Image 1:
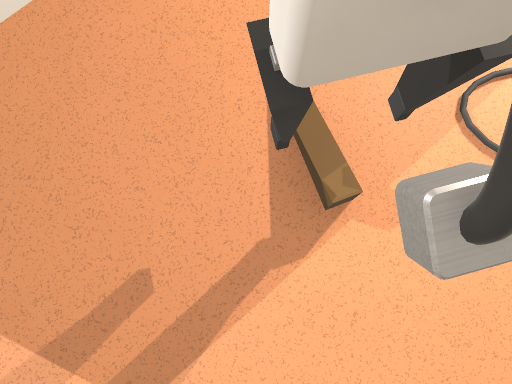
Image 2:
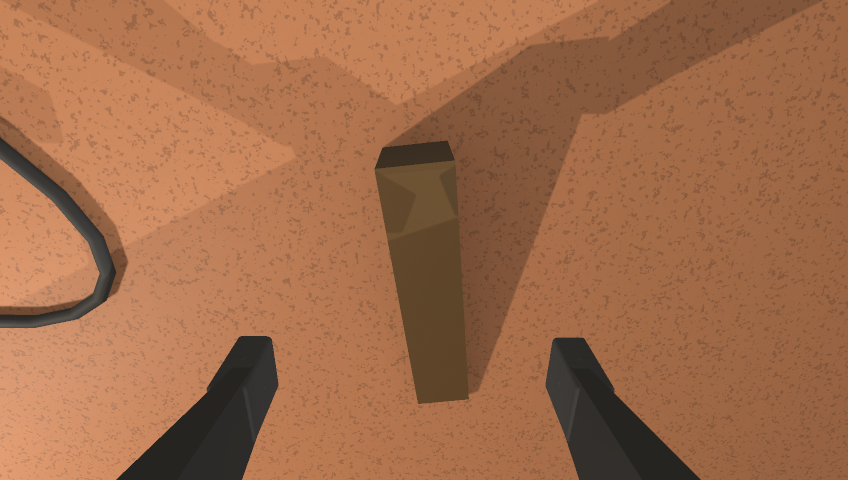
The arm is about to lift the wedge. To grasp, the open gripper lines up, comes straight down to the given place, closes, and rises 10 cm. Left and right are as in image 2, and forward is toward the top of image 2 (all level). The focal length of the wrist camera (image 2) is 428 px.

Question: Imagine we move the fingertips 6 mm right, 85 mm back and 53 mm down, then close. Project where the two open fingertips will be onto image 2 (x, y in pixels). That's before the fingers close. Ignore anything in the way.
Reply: (350, 439) and (506, 439)

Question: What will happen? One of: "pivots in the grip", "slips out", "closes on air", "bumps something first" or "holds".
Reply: closes on air

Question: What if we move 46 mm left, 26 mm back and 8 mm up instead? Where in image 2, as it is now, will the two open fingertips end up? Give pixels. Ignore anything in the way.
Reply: (101, 465) and (371, 465)
